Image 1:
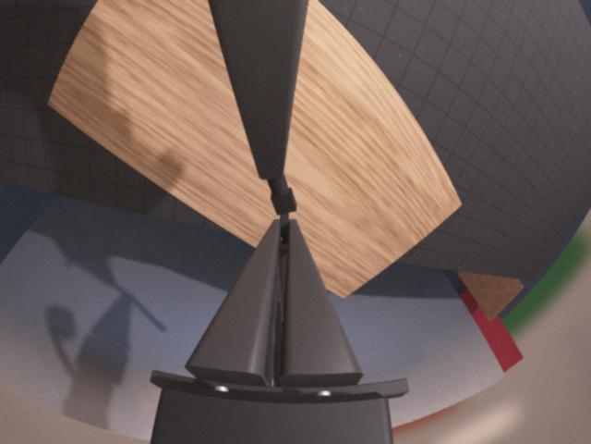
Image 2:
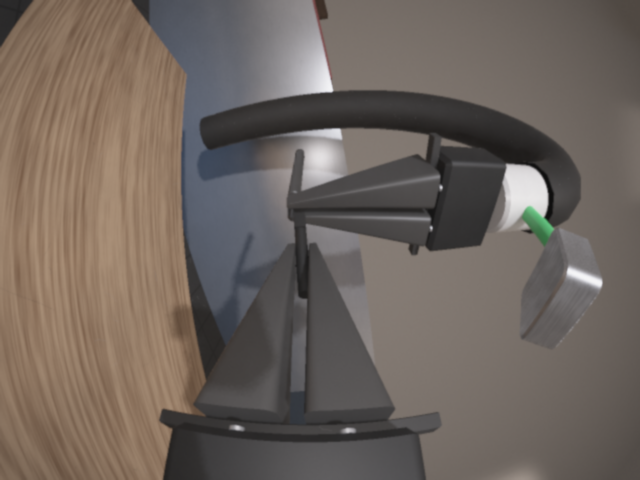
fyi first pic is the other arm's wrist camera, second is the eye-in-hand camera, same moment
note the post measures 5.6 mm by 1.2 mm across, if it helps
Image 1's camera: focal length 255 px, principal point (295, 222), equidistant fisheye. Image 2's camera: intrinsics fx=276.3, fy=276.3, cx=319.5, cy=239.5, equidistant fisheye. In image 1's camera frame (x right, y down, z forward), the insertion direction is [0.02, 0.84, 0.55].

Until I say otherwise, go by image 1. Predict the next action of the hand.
Tilt the held cover's back end 14.7 deg to the right and 3.5 deg away from the viewer, pivoting on its leading end. Shift the held cover 1.7 mm to the left and 5.9 mm away from the viewer. Then guide it straight on.
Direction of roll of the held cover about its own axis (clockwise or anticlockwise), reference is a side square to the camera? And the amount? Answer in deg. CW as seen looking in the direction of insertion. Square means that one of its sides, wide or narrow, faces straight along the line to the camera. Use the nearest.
13.0 deg clockwise
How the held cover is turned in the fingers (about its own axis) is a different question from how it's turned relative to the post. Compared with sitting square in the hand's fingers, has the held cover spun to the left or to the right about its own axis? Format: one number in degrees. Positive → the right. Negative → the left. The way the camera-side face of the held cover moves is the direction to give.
-0.6
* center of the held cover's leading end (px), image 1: (287, 209)
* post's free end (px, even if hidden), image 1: (284, 211)
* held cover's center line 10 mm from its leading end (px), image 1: (281, 195)
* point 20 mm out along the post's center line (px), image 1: (282, 180)
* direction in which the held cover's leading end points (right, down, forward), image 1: [0.27, 0.76, 0.59]
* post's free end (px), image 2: (291, 217)
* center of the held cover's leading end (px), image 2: (299, 218)
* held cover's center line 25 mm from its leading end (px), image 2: (301, 250)
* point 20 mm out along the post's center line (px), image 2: (288, 236)
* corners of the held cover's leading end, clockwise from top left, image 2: (293, 212), (304, 211), (305, 224), (294, 225)
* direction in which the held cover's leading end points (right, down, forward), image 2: [-0.10, -0.78, 0.61]
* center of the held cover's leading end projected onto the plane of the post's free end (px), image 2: (299, 214)
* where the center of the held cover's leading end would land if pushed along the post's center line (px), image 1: (287, 216)
